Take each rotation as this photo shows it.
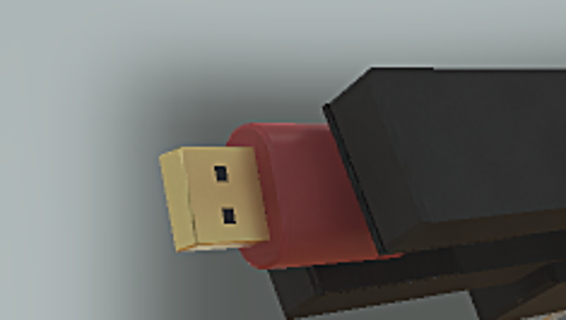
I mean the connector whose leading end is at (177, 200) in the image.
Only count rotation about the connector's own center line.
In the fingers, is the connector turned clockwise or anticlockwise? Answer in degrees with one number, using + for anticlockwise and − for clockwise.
-14
